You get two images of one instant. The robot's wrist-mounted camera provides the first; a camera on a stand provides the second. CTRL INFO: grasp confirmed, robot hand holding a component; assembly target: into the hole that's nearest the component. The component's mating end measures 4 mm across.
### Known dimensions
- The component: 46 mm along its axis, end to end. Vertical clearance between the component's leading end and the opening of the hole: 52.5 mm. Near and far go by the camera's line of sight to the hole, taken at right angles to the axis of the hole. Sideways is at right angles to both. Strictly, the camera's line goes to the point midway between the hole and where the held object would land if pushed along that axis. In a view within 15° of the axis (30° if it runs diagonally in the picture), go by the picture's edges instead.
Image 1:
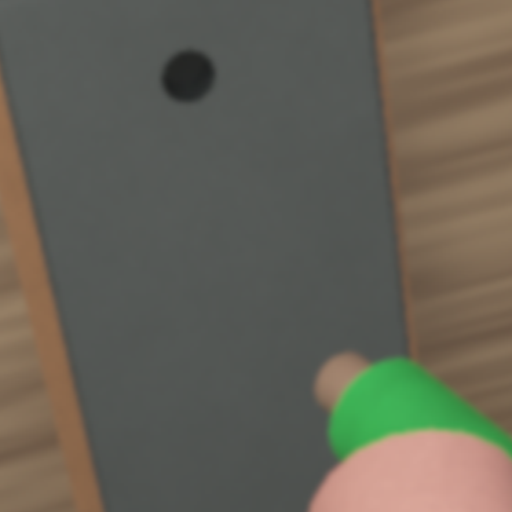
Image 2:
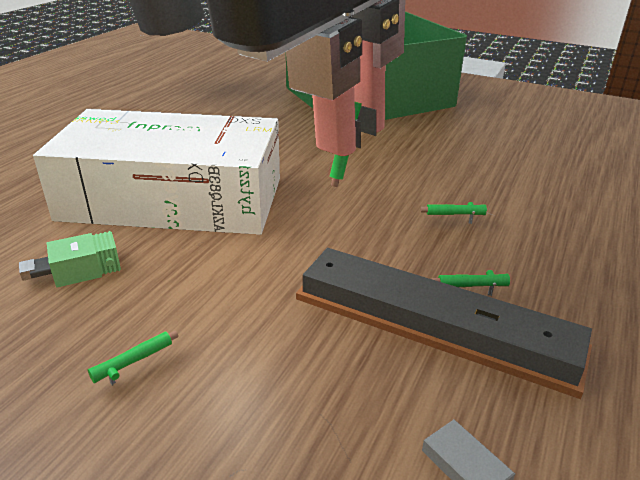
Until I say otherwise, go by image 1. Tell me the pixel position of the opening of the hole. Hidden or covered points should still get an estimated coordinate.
(188, 76)

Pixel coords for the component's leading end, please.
(340, 380)

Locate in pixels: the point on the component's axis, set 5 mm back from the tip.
(383, 415)

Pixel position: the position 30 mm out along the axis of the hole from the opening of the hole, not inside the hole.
(248, 229)

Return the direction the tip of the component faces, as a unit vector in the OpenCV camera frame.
[-0.45, -0.56, 0.69]

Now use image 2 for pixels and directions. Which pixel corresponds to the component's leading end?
(334, 185)

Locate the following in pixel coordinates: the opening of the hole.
(329, 264)

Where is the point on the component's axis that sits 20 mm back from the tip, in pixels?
(342, 150)

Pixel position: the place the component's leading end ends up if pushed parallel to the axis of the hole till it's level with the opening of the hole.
(331, 263)

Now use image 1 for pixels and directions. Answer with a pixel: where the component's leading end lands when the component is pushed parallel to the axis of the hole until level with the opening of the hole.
(213, 76)

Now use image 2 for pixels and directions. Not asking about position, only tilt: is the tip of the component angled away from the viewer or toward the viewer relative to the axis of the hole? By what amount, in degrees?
16 degrees toward

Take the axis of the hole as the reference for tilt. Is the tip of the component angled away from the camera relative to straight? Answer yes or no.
no

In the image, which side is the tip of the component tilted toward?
Left

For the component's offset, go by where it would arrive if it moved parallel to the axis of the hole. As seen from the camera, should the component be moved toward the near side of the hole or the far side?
near

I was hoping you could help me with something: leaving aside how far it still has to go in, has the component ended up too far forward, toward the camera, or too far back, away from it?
back

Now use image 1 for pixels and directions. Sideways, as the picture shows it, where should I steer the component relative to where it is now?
Further left

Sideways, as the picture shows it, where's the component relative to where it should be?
Too far right
